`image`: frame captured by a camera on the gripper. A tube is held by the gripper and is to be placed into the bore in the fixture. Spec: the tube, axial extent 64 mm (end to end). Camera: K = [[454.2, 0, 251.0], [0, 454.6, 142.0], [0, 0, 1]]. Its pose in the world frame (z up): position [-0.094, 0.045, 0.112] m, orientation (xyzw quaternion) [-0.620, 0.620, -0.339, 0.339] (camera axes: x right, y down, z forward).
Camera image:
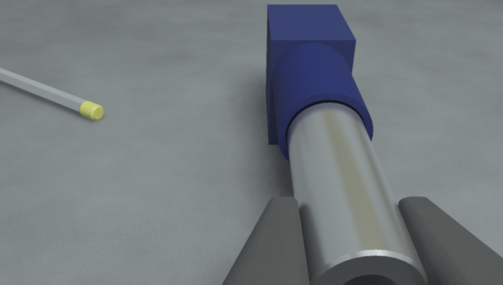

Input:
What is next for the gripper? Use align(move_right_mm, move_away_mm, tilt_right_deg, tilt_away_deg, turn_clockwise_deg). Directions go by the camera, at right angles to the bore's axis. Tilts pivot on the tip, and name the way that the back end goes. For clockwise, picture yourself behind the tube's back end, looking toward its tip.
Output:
align(0.0, 0.1, 0, 0, 0)
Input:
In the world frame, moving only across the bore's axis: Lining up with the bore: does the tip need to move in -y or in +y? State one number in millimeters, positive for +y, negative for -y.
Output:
0
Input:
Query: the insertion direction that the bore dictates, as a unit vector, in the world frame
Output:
[1.00, 0.00, 0.00]
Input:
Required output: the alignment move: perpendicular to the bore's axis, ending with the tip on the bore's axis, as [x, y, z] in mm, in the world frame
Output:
[0.0, 0.0, -0.1]
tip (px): x=325, y=137
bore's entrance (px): x=325, y=135
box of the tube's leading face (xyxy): [287, 103, 365, 168]
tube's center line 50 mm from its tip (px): x=354, y=247
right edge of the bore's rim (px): x=365, y=125
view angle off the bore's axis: 33°
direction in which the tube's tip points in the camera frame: [0.00, -0.53, 0.85]
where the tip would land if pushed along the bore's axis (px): x=325, y=135
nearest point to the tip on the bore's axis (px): x=325, y=137
